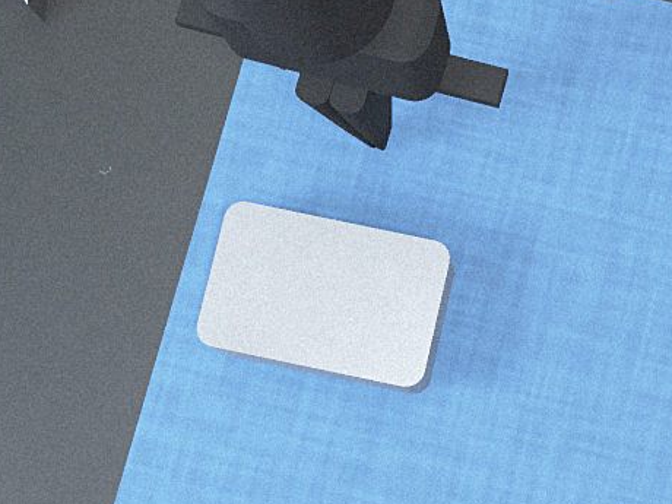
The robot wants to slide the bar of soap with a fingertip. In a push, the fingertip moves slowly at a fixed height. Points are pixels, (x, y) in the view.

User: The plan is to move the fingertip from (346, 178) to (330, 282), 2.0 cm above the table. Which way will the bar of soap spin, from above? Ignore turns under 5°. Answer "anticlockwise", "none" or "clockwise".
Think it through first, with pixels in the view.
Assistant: In the view, it goes mostly down.
The center of mass is at (328, 298).
The push's line passes through the center of mass.
Pushing down, through the center of mass, slides it with almost no turn.
Answer: none
